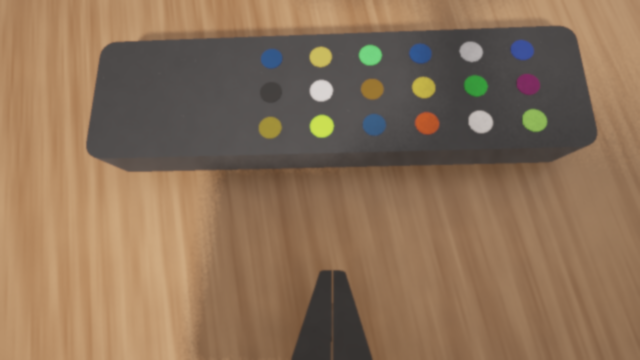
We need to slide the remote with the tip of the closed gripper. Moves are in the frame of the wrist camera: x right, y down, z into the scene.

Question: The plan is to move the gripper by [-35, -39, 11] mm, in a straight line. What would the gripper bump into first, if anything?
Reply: The remote

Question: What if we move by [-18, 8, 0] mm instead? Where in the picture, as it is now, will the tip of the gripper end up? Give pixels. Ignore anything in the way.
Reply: [269, 303]
